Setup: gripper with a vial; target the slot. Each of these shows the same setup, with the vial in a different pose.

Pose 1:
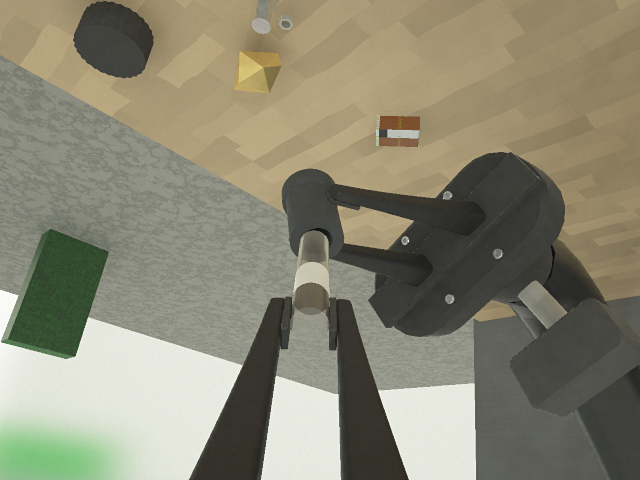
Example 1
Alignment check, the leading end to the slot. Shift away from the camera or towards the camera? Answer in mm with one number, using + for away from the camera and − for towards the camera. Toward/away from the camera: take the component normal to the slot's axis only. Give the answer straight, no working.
3.3
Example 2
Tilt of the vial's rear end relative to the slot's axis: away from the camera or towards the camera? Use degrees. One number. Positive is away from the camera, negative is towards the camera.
-15
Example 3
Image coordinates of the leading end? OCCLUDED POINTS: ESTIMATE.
[314, 242]
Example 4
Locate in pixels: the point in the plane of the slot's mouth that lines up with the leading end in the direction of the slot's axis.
[312, 233]

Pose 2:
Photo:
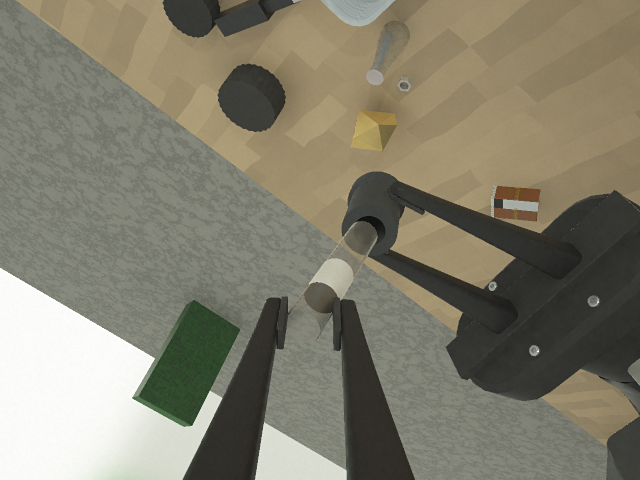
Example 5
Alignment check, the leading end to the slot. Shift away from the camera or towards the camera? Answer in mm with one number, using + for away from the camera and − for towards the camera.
1.3
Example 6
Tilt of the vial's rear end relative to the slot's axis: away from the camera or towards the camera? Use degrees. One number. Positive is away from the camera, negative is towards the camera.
5
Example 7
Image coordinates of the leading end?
[363, 233]
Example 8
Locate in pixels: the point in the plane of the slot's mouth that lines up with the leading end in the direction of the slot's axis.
[365, 226]
